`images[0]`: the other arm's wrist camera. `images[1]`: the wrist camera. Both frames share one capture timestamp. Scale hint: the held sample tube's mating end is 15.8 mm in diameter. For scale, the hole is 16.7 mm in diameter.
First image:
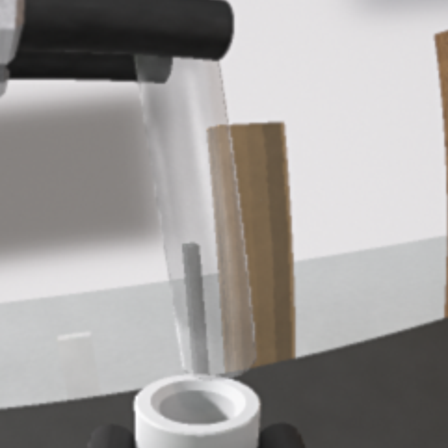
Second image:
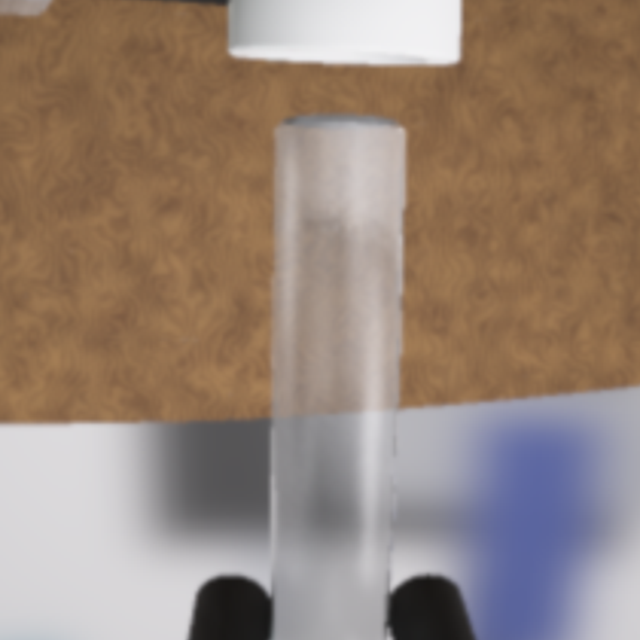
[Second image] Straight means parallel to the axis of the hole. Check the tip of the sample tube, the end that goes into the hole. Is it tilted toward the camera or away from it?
Away from it

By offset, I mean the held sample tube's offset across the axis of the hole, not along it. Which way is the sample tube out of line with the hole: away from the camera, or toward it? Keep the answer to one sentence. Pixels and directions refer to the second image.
It is out of line away from the camera.
